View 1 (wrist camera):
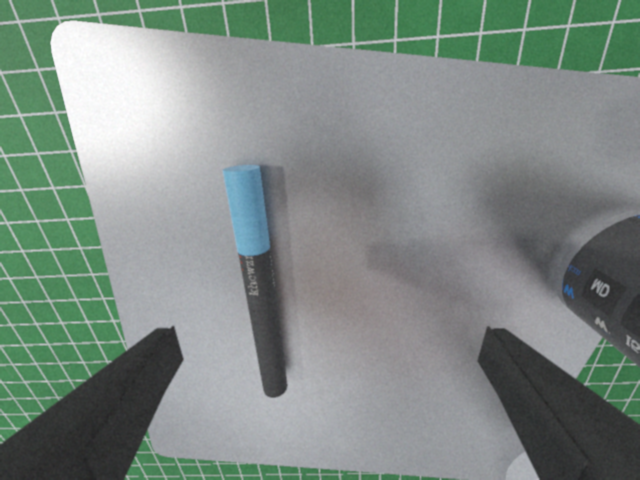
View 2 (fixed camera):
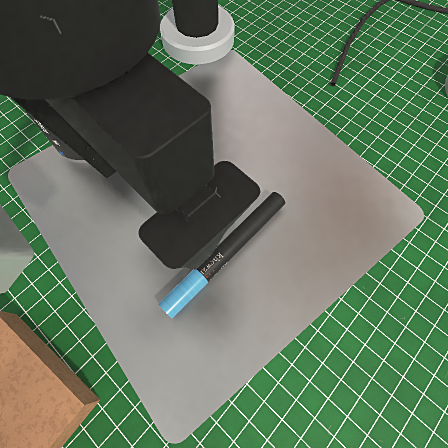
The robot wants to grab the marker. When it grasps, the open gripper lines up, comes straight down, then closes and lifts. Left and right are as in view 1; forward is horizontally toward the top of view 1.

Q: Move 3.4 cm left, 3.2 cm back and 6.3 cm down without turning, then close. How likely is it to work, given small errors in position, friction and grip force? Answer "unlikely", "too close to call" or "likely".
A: too close to call

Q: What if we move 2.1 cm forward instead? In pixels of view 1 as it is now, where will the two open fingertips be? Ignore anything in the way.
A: [163, 282] and [500, 281]

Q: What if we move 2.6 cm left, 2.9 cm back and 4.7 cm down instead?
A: [184, 316] and [364, 316]

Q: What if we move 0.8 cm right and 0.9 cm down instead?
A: [217, 321] and [492, 322]

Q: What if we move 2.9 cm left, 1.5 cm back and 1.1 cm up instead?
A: [70, 409] and [382, 412]

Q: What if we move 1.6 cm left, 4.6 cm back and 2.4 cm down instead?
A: [190, 381] and [391, 382]

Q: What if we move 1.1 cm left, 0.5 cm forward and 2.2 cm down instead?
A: [174, 286] and [420, 285]

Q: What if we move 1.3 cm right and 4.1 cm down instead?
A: [256, 271] and [465, 271]

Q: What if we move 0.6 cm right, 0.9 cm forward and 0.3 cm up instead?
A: [190, 325] and [519, 326]
